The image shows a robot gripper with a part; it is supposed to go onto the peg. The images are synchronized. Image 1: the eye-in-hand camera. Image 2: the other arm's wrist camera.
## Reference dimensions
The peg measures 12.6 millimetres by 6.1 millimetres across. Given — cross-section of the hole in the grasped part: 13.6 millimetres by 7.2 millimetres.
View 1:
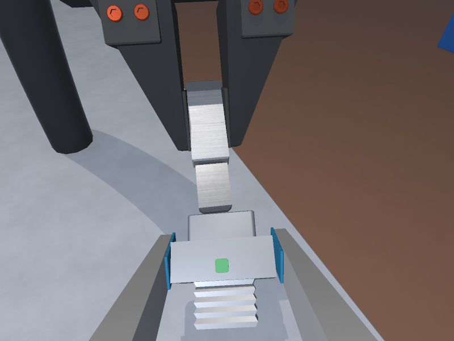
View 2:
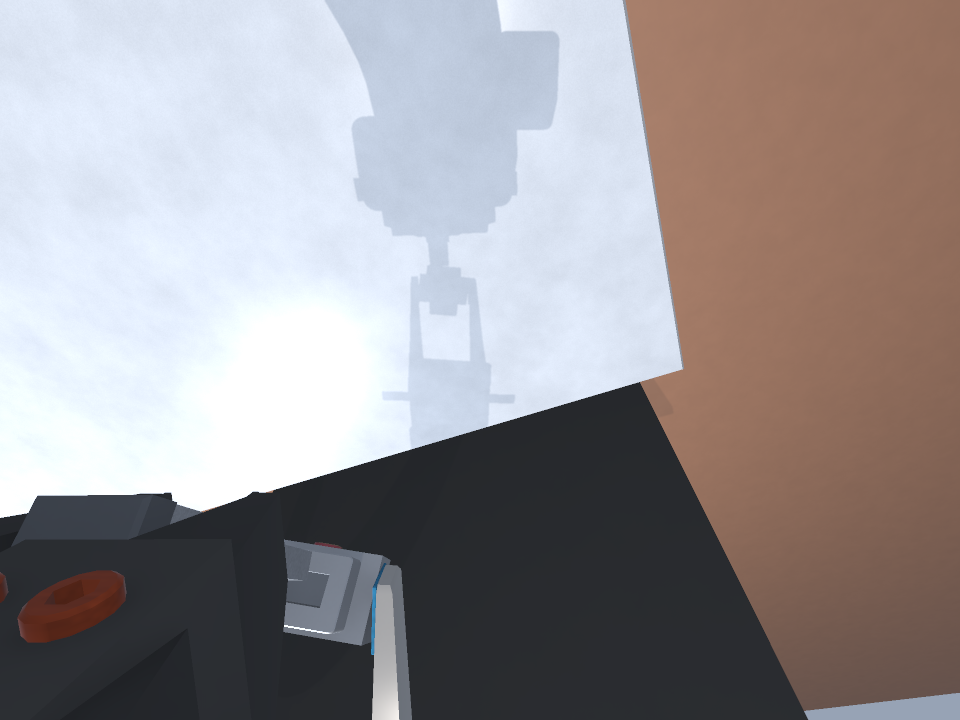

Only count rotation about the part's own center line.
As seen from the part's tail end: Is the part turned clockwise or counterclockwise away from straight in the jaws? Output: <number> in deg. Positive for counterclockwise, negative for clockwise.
+6.1
